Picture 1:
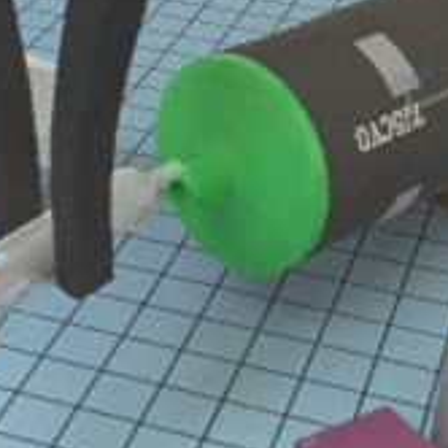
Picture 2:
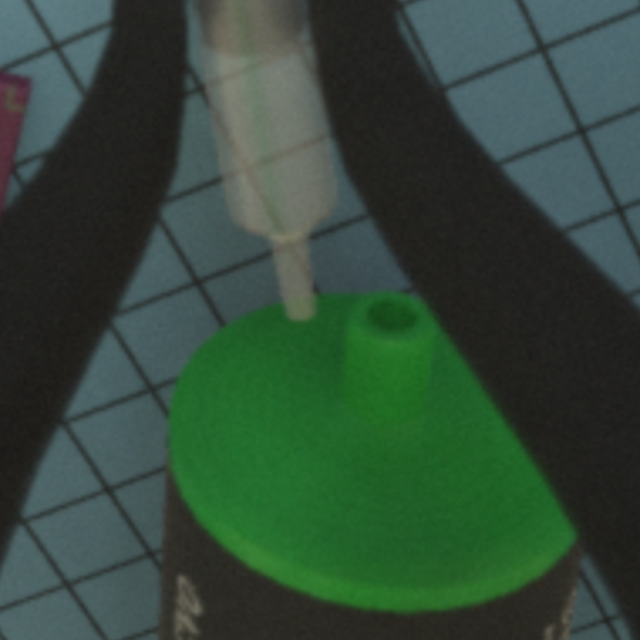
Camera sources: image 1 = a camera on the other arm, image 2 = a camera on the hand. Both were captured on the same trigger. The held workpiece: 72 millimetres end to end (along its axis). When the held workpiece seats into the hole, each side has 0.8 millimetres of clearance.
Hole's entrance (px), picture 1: (177, 192)
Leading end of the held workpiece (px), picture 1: (177, 167)
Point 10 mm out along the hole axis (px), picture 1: (139, 208)
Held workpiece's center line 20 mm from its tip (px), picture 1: (109, 210)
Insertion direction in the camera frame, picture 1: [0.74, -0.36, 0.56]
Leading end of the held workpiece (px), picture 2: (300, 310)
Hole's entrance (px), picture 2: (392, 315)
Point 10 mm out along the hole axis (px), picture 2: (400, 237)
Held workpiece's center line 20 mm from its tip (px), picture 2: (271, 137)
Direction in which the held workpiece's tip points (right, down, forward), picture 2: [0.17, 0.88, 0.44]
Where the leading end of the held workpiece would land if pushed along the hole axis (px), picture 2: (293, 405)
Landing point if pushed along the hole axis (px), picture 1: (223, 148)
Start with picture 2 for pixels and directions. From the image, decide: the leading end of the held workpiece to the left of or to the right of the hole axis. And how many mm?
9 mm left
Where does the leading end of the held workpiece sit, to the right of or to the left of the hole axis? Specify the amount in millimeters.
9 mm left
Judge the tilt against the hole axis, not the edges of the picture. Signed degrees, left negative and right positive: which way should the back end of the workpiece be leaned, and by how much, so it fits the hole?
+11°
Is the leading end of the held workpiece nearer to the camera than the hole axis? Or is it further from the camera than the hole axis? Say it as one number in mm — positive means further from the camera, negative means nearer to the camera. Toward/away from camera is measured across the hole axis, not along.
-16
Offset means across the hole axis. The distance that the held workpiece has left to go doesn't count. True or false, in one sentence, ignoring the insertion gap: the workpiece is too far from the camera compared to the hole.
False, it is not too far from the camera.
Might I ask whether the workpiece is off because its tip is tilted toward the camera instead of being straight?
No
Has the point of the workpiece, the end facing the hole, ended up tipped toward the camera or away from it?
Away from it
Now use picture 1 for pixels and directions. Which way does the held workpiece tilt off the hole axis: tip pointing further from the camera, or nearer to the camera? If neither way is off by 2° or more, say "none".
Further
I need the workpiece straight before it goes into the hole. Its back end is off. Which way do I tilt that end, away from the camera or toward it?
Away from the camera.
